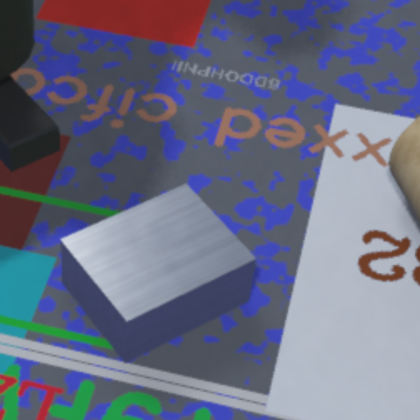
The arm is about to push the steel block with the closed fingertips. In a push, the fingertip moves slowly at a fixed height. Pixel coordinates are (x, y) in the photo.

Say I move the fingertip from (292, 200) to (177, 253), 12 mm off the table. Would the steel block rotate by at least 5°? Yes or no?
No

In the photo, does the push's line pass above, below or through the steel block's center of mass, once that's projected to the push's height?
Through it

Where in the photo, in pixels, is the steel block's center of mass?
(156, 271)
